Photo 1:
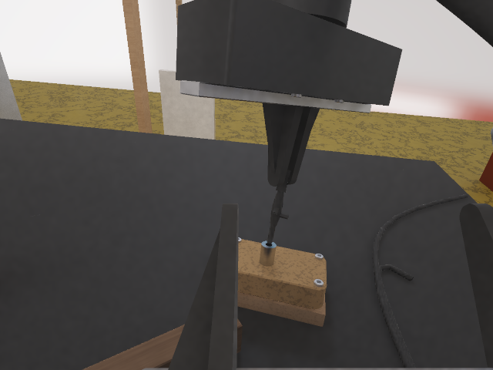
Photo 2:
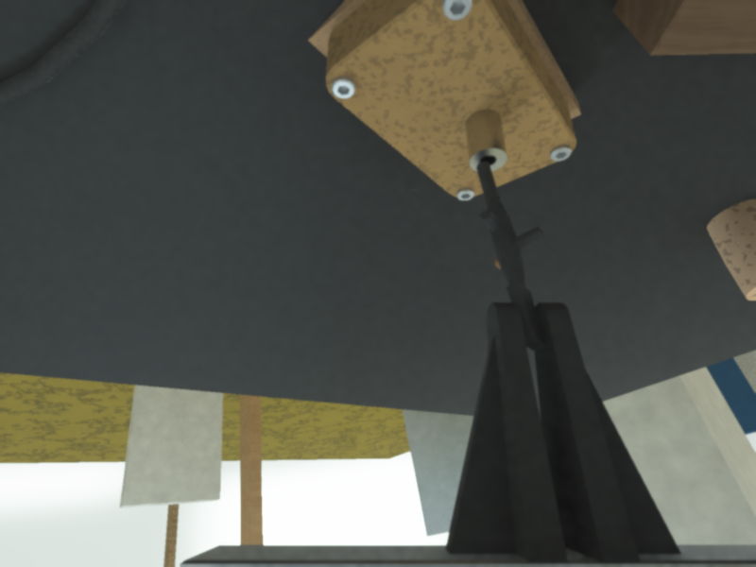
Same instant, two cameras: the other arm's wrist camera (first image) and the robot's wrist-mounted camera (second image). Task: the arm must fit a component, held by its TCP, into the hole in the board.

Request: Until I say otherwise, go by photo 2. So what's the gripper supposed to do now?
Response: Tilt the component's tail end 6° left and 8° away from the camera, pivoting on its tip. Move the component 1.6 mm right and 0.7 mm towards the camera. Then slide it straight in.
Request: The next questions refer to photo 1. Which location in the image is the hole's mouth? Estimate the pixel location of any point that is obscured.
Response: (268, 244)
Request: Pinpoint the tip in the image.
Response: (269, 242)
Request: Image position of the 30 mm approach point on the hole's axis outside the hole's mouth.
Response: (274, 203)
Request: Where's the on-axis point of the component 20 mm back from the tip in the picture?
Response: (274, 217)
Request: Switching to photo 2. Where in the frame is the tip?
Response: (483, 166)
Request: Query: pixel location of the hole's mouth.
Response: (488, 160)
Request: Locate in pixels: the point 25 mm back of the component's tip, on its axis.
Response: (503, 235)
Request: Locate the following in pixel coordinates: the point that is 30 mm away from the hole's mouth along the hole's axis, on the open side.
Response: (501, 257)
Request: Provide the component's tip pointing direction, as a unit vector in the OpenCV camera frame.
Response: [-0.07, -0.83, 0.55]
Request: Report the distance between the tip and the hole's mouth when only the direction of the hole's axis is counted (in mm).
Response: 1.0
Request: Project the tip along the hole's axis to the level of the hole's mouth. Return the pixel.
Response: (482, 163)
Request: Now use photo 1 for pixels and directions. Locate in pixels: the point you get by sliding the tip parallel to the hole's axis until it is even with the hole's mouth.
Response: (269, 243)
